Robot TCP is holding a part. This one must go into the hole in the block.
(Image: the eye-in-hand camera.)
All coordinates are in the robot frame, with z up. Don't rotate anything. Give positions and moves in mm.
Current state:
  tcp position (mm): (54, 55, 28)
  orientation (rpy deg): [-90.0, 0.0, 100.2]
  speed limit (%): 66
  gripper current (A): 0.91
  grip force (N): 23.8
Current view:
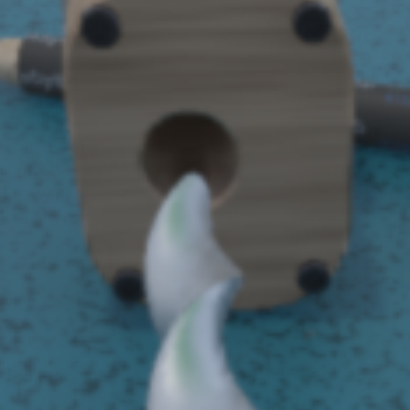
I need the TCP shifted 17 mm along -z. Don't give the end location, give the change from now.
(0, 0, -17)
